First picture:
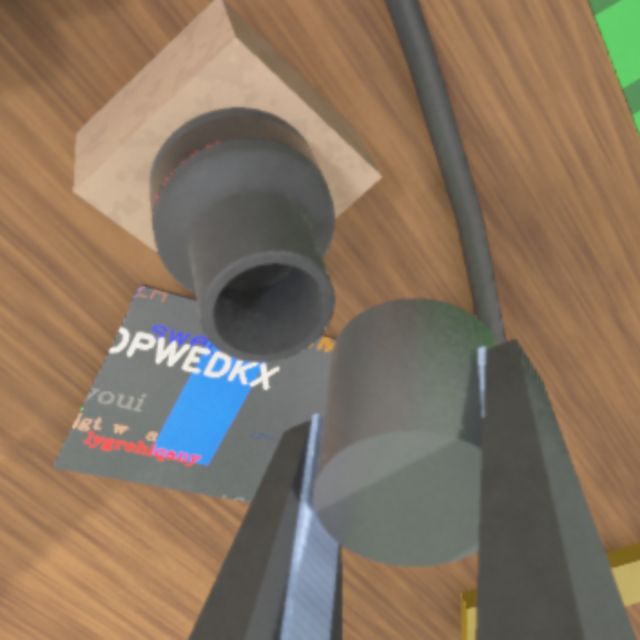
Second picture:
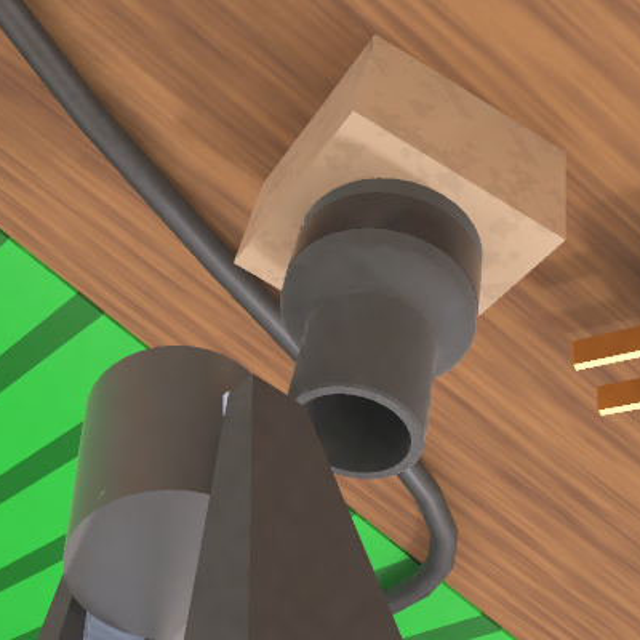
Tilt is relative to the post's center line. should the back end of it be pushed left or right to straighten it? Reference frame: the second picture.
left
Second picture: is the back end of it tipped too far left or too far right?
right
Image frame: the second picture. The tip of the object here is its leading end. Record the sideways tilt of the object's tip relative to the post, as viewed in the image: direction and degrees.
Left, 13°
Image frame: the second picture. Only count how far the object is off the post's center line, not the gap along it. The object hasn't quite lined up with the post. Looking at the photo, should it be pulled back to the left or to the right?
It should be pulled back to the right.
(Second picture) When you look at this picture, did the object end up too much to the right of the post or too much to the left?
left
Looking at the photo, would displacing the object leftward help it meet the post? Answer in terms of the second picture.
No
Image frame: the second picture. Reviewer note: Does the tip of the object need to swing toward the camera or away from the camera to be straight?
The tip needs to swing 11° toward the camera.
